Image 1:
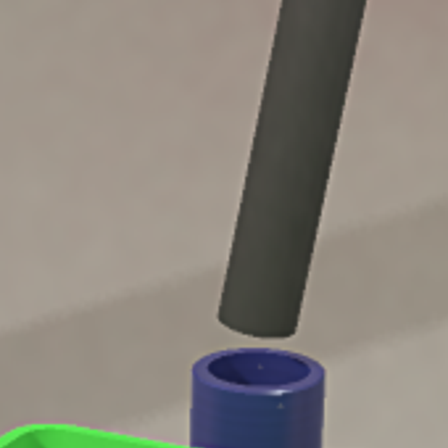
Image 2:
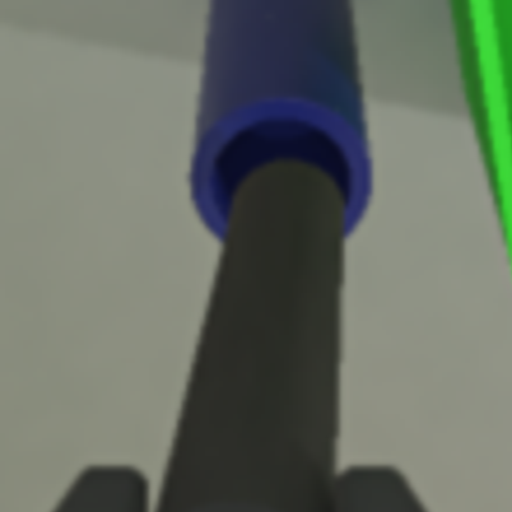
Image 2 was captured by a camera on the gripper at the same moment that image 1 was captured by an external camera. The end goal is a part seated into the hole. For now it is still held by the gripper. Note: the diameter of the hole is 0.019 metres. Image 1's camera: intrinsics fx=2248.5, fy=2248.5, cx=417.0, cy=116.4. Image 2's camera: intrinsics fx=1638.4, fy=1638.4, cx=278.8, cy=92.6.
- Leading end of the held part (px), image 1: (257,322)
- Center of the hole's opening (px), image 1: (259,368)
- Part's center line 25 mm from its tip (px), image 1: (283,194)
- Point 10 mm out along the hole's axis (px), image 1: (260,316)
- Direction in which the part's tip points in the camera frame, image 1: [-0.21, 0.94, 0.25]
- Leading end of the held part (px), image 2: (288,215)
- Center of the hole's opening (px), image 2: (281,183)
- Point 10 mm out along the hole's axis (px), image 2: (281,217)
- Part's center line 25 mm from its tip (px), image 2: (279,282)
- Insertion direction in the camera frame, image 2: [0.00, -0.38, 0.92]
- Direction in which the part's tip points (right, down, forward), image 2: [0.05, -0.23, 0.97]
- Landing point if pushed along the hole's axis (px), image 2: (288,184)
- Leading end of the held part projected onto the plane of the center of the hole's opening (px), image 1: (255,370)
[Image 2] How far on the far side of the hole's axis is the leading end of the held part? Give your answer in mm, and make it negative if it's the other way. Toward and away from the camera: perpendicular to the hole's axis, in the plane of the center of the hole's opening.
0.2
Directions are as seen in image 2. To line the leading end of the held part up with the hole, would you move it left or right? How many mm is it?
0.9 mm left
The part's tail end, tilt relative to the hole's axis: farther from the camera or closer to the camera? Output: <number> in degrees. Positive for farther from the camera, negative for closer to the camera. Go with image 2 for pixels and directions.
-9
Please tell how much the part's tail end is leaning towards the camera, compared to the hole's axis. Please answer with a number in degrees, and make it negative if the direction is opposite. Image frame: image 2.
9
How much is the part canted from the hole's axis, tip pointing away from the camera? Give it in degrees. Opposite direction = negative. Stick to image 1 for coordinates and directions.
3
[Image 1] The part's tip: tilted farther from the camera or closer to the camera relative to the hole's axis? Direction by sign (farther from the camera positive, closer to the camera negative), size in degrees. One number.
3
